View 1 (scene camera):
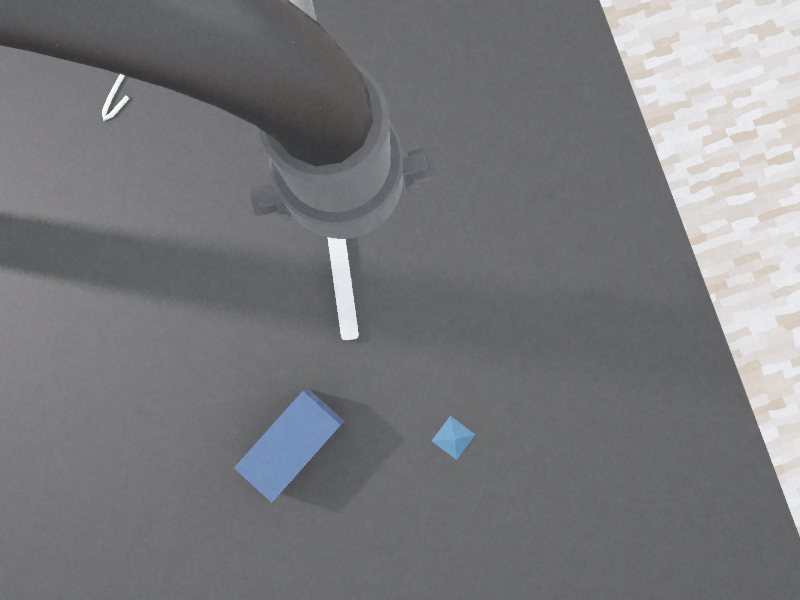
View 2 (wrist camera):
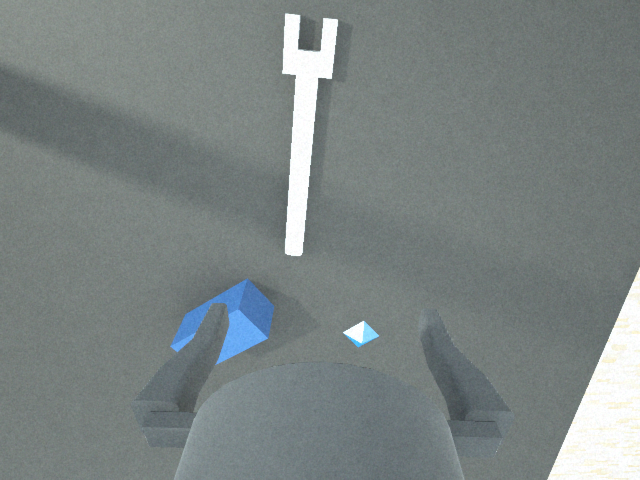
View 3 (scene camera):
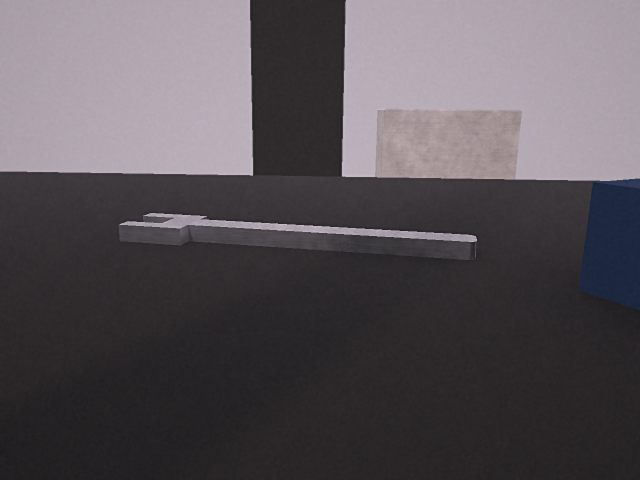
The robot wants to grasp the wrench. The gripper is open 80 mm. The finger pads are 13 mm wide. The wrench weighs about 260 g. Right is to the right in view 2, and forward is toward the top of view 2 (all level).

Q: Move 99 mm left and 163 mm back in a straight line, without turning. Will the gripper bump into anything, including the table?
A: No
